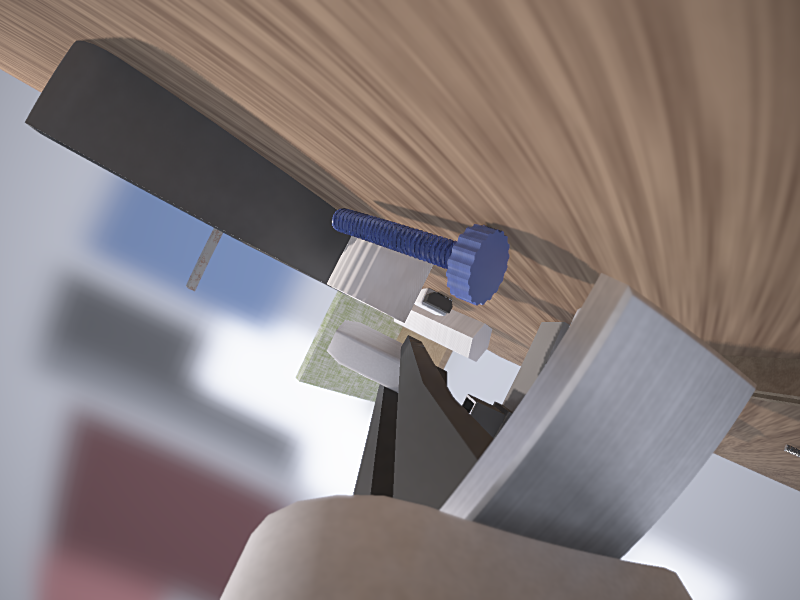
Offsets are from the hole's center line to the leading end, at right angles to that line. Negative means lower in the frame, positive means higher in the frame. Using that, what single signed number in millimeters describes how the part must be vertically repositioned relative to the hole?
-3.5 mm
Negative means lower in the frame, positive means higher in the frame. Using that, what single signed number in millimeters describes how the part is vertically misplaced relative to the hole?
+3.5 mm
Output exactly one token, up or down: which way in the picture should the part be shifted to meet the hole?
down
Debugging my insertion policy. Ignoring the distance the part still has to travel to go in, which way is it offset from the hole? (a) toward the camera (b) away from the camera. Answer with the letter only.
a
